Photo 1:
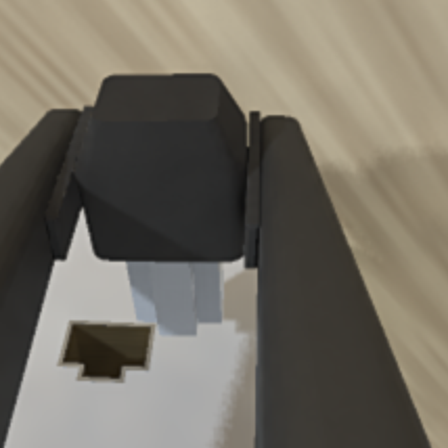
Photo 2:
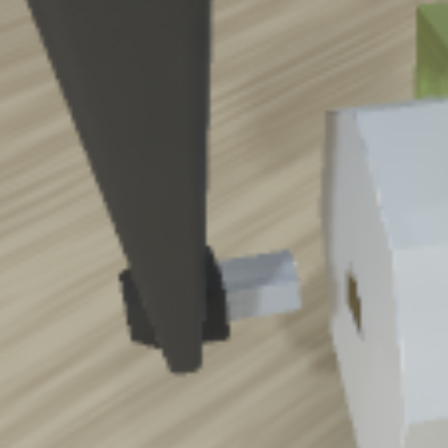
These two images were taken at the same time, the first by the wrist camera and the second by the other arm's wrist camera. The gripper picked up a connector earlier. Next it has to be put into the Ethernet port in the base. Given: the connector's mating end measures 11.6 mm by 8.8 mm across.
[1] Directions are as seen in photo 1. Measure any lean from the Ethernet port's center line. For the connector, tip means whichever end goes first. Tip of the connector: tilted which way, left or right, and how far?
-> 2° to the right

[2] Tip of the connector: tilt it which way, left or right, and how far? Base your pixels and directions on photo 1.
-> 2° to the left

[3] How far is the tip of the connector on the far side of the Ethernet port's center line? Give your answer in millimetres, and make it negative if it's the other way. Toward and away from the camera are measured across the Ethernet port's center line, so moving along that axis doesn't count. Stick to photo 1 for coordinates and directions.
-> -2

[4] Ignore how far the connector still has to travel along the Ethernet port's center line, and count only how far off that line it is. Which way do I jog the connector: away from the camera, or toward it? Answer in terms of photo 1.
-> away
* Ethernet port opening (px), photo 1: x=107, y=344
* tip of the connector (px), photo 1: x=181, y=304
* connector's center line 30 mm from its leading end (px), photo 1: x=161, y=129
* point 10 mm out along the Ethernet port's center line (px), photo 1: x=100, y=302
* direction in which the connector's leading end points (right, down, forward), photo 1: [0.05, 0.73, 0.68]
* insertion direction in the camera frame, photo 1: [0.01, 0.73, 0.68]
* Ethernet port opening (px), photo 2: x=354, y=302
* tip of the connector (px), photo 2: x=293, y=279
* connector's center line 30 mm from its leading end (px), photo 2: x=146, y=303
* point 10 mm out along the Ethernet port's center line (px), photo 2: x=303, y=309
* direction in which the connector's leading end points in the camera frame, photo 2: [0.98, -0.18, 0.11]
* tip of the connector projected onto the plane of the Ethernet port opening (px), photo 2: x=341, y=272
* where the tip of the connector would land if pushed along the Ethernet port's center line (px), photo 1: x=183, y=346

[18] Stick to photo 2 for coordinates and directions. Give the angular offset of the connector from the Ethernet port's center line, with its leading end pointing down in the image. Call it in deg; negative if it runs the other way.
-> -1

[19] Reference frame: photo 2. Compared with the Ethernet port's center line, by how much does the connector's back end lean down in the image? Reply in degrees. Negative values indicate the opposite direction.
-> +1

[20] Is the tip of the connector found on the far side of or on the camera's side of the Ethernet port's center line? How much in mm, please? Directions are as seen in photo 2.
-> far side, 10 mm
